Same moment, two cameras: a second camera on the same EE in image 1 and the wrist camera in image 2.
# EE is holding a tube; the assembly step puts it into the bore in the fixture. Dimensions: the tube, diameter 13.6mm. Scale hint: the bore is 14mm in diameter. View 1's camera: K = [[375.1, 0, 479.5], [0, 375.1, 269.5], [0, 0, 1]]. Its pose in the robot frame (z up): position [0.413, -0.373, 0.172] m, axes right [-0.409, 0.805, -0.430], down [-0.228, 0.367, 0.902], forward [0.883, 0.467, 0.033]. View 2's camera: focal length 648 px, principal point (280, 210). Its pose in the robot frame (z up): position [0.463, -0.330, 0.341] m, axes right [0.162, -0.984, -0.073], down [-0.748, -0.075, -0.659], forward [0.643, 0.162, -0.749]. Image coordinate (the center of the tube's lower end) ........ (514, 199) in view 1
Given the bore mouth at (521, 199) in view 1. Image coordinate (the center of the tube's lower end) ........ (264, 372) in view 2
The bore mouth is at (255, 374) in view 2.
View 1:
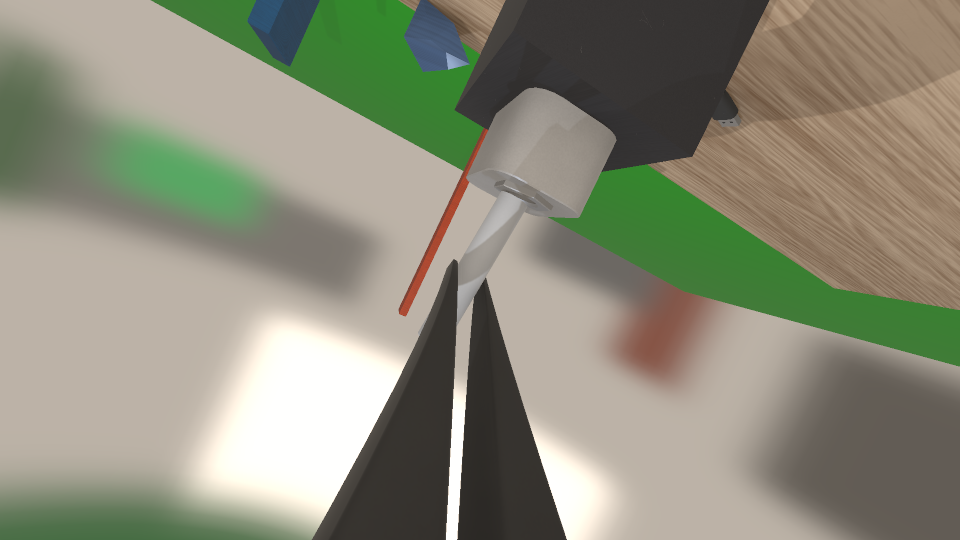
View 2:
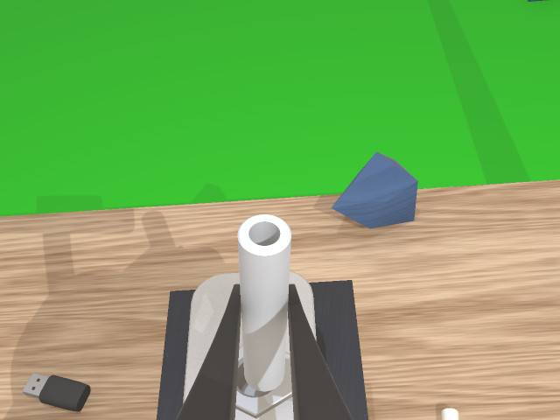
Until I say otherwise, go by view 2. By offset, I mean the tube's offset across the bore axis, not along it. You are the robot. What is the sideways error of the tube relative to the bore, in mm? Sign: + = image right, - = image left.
+3 mm
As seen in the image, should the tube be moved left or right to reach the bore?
Left
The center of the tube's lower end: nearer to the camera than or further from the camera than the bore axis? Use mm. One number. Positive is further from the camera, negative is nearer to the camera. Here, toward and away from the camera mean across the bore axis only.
-1
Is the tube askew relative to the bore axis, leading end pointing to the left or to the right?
left
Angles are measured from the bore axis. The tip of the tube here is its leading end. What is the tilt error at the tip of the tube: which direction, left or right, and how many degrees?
Left, 5°
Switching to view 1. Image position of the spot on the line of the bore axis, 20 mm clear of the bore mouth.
(502, 239)
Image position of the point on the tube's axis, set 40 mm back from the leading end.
(468, 276)
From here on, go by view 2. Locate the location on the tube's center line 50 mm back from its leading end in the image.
(264, 286)
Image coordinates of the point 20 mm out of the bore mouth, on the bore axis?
(248, 345)
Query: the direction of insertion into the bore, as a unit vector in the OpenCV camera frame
[0.07, 0.66, 0.75]
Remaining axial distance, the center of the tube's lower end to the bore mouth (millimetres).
2 mm
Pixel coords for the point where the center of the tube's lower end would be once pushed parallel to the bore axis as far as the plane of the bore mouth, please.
(264, 374)
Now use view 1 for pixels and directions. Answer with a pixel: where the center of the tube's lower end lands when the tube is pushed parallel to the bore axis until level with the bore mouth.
(515, 195)
